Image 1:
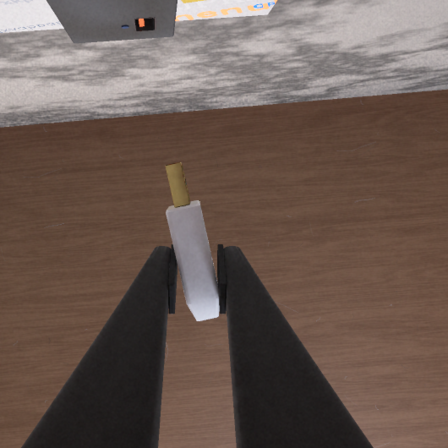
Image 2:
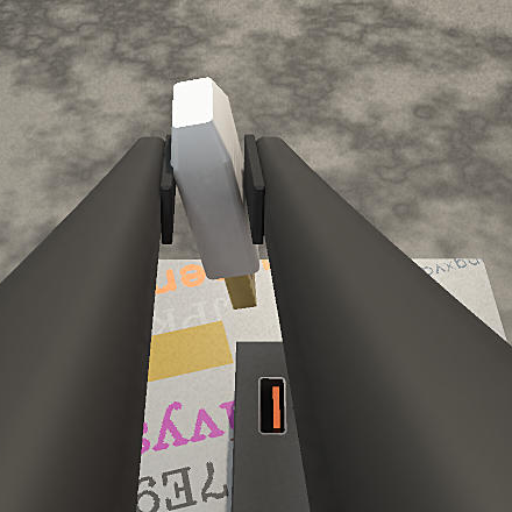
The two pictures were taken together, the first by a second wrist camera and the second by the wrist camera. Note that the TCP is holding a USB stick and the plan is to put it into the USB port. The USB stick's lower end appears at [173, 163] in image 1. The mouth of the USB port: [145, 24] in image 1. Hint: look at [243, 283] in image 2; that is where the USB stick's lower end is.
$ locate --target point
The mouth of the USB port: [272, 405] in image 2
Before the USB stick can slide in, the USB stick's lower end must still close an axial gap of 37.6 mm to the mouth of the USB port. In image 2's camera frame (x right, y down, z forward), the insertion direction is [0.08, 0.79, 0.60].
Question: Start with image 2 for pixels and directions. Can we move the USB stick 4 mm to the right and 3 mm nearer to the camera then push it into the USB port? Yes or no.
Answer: No. Swing the USB stick's tail end 7.7 deg to the right, pivoting on its leading end. Turn it 3.9 deg clockwise, as seen from its tail end. Then make that move, and slide it straight in.
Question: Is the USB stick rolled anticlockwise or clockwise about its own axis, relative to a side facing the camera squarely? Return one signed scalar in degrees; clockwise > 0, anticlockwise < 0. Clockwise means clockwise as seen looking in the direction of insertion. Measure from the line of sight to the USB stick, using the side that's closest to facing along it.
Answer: +9.8
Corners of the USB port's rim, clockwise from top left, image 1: [134, 18], [154, 17], [154, 30], [136, 31]
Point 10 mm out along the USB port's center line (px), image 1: [148, 62]
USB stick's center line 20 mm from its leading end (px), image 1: [189, 232]
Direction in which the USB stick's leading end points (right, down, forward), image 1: [-0.22, -0.97, -0.12]
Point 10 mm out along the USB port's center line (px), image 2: [271, 378]
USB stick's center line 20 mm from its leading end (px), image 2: [223, 210]
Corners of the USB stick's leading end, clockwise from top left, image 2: [231, 260], [253, 257], [257, 307], [233, 310]
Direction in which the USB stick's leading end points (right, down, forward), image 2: [0.22, 0.78, 0.58]
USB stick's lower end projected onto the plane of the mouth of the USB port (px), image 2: [251, 392]
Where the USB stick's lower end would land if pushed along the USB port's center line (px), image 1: [161, 26]
